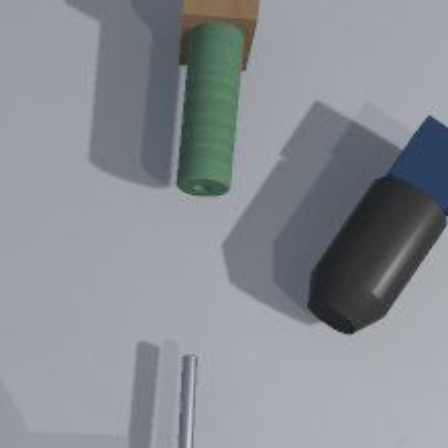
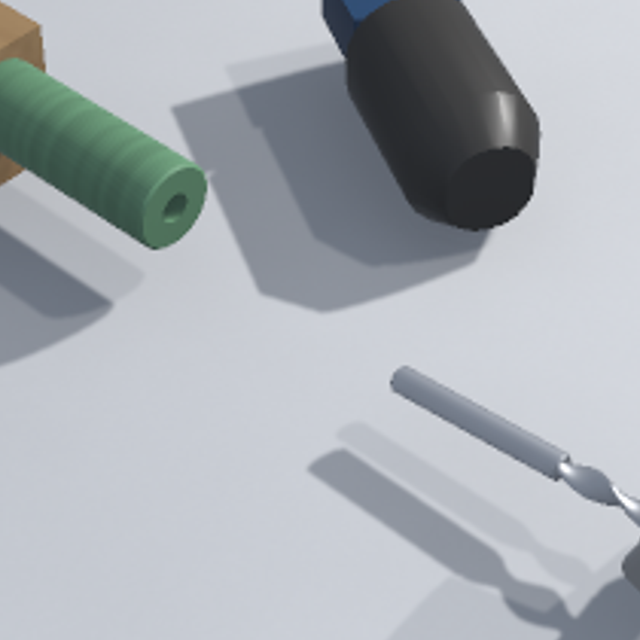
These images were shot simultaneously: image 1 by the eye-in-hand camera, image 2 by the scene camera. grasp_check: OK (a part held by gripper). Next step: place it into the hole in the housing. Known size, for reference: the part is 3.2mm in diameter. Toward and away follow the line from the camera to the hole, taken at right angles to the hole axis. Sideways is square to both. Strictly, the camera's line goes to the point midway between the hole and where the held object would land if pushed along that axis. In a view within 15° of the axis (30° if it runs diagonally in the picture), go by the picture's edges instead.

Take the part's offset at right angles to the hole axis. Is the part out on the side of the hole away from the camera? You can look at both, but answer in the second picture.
Yes
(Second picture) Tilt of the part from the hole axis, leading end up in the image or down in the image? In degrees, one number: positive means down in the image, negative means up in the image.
3
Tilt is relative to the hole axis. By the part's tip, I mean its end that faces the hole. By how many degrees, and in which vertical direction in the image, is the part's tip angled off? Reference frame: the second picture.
3° down
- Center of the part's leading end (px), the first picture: (190, 356)
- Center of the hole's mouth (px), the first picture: (203, 188)
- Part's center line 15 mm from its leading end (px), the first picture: (186, 426)
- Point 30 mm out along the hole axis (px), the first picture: (189, 334)
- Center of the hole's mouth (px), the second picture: (175, 207)
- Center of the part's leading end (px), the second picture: (397, 377)
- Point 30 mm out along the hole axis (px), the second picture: (368, 328)
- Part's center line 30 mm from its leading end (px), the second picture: (627, 503)
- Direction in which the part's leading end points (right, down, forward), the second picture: [-0.77, -0.33, 0.55]
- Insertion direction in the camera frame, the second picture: [-0.74, -0.38, 0.55]
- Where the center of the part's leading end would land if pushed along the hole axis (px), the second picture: (181, 240)
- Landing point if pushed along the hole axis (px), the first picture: (204, 197)
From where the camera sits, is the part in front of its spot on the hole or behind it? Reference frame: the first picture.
behind
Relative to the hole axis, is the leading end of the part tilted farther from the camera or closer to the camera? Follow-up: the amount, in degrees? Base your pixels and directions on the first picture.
Farther, 2°
